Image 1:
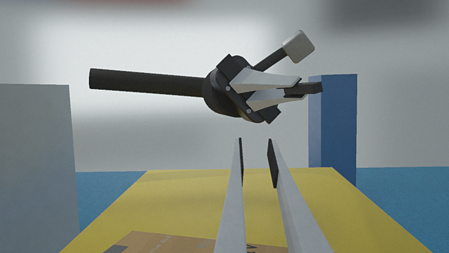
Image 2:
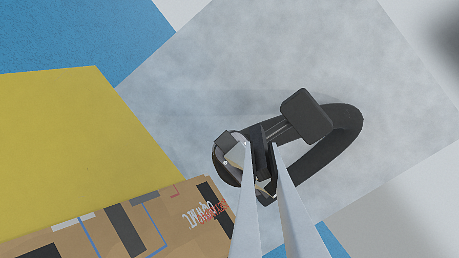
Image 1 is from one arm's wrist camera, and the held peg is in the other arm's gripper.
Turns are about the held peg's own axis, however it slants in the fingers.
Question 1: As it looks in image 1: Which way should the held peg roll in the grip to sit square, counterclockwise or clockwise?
Counterclockwise
